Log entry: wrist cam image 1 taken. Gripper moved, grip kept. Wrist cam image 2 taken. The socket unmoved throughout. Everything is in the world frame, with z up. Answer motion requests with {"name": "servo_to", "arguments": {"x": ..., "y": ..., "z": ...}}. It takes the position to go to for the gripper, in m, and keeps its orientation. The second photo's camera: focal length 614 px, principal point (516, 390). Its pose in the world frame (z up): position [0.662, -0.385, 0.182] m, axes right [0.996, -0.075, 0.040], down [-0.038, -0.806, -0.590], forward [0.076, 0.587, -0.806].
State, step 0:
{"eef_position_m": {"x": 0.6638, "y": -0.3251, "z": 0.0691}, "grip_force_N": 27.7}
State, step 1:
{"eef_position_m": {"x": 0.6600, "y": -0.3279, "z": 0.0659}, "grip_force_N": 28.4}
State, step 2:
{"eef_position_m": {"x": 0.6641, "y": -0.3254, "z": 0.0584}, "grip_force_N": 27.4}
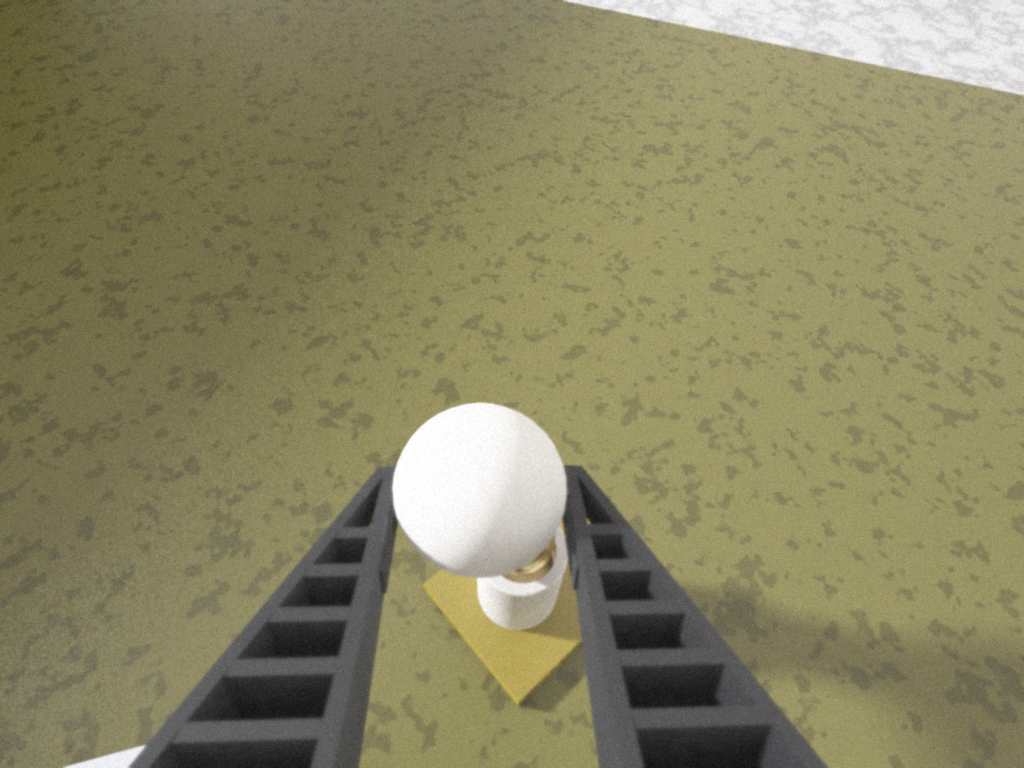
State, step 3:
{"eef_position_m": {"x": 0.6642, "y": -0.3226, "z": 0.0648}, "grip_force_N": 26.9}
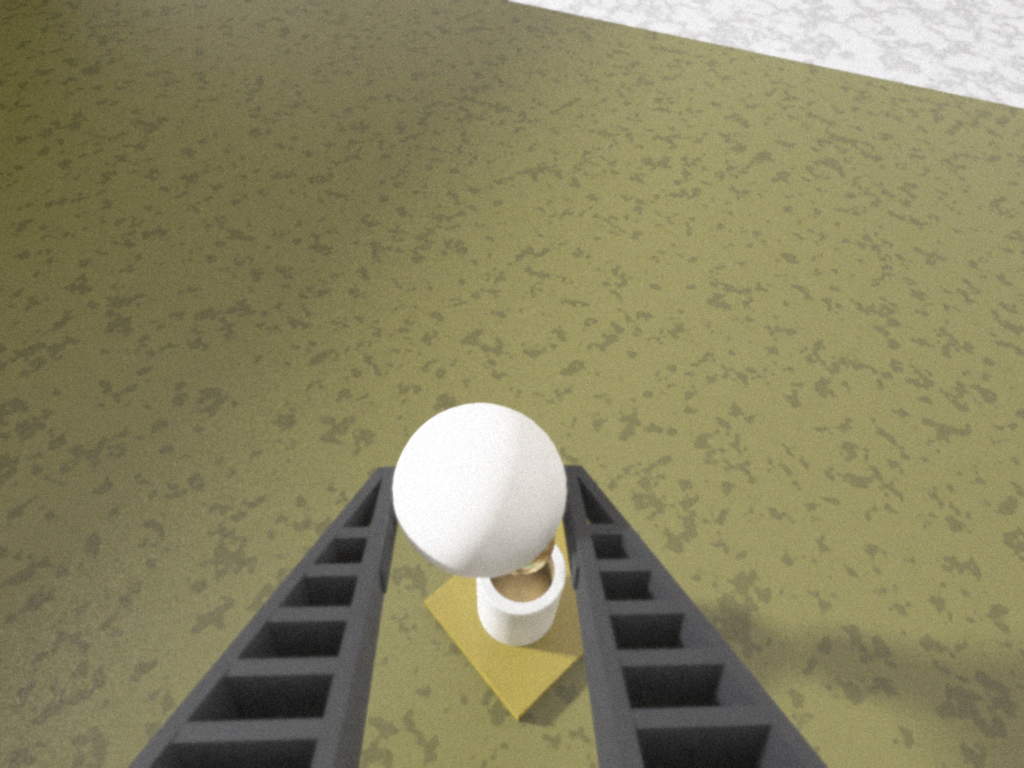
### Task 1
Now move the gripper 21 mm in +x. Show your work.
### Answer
Now at {"x": 0.6642, "y": -0.3226, "z": 0.0648}
Move by {"x": 0.0210, "y": 0.0000, "z": 0.0000}
x: 0.6642 + 0.0210 = 0.6852
y: -0.3226 + 0.0000 = -0.3226
z: 0.0648 + 0.0000 = 0.0648
=> {"name": "servo_to", "arguments": {"x": 0.6852, "y": -0.3226, "z": 0.0648}}
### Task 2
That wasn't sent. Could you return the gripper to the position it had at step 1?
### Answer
{"name": "servo_to", "arguments": {"x": 0.6600, "y": -0.3279, "z": 0.0659}}
